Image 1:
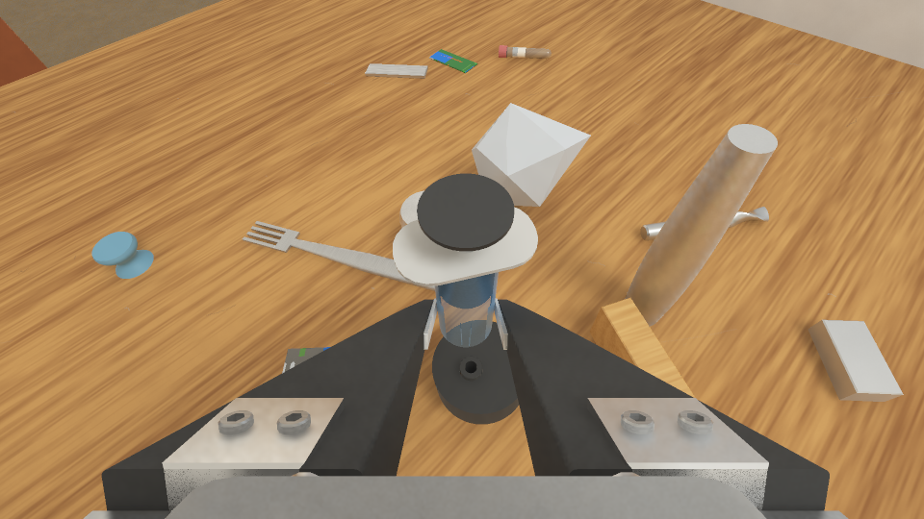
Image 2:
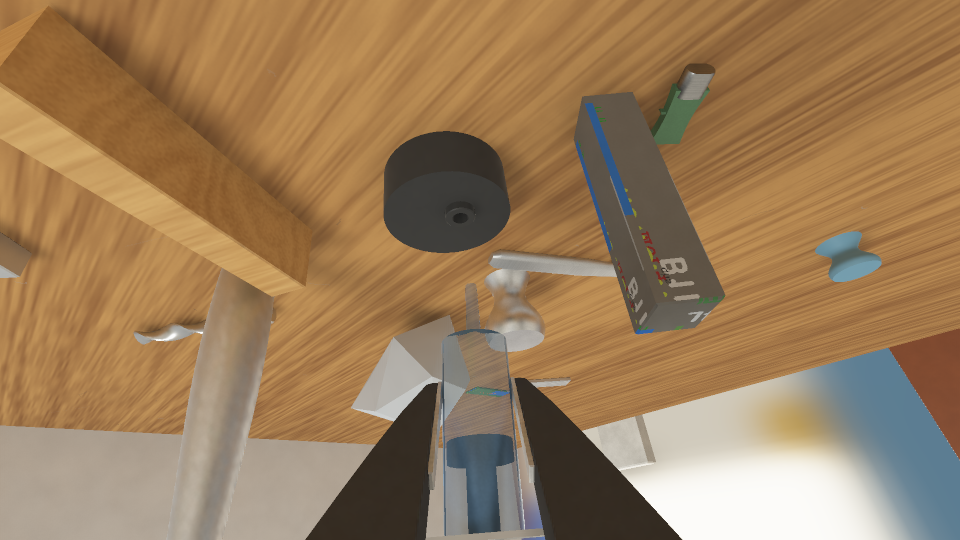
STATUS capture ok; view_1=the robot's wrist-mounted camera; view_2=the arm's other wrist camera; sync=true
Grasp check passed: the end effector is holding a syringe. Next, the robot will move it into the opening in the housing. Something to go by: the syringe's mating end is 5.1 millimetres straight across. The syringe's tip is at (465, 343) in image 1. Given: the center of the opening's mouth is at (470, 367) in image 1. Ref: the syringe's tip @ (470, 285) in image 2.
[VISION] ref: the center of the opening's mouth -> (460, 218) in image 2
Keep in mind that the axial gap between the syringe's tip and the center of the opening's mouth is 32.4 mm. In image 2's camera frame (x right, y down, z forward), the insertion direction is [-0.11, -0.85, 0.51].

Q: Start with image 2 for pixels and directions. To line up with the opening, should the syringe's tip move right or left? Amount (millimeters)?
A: Left, 1 mm

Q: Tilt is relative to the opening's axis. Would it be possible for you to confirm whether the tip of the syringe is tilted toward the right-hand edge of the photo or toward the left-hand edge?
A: It is tilted toward the right-hand edge.

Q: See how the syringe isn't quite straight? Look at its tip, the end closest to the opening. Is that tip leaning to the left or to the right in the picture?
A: Right

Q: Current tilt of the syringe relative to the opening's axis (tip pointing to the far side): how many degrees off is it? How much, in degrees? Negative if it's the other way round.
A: 1

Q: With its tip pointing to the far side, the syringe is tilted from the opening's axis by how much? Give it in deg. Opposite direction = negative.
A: 1
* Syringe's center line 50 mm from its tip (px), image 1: (465, 290)
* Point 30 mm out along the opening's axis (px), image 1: (468, 344)
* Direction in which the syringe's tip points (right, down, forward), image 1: [0.00, 0.55, 0.84]
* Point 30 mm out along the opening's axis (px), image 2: (467, 281)
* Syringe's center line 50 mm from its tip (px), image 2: (478, 425)
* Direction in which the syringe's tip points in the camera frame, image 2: [-0.06, -0.84, 0.54]
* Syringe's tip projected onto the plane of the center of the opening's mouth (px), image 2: (463, 217)
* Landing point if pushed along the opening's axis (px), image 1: (468, 368)
